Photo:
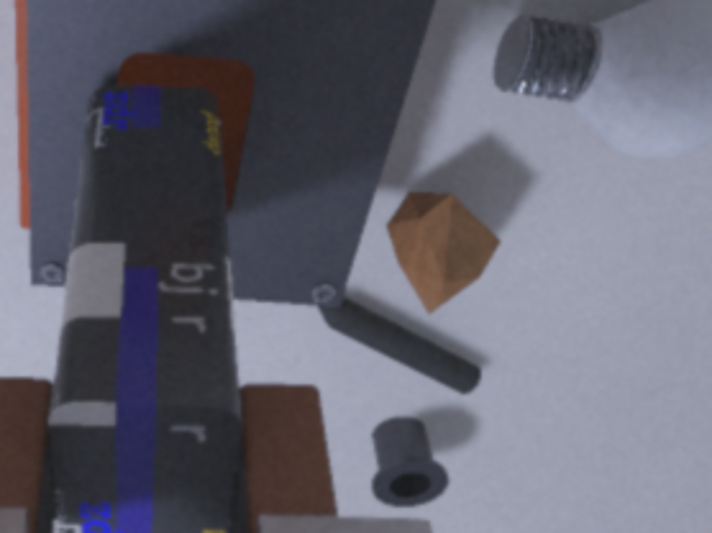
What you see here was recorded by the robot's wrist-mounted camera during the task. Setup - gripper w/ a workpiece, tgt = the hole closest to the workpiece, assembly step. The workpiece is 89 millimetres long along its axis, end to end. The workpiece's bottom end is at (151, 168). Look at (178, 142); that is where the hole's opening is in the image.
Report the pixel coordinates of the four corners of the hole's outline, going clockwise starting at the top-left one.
(119, 49), (259, 61), (230, 222), (109, 212)
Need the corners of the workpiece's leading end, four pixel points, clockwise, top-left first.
(87, 84), (220, 87), (208, 241), (92, 238)
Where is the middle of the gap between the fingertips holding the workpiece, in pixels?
(146, 397)
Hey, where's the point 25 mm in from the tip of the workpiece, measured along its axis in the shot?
(150, 237)
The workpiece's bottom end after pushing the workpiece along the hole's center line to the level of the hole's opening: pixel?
(152, 157)
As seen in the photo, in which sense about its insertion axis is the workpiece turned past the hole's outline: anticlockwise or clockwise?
anticlockwise
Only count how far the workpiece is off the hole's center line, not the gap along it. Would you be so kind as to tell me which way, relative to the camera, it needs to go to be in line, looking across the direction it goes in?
Toward the camera
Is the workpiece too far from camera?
Yes
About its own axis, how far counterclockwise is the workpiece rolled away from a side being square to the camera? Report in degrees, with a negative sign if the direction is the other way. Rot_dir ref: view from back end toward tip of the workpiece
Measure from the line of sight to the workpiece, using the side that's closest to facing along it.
0
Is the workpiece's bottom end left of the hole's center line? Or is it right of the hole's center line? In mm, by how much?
5.9 mm left
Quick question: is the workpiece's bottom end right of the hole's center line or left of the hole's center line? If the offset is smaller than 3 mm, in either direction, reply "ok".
Left
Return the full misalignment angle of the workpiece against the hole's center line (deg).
1
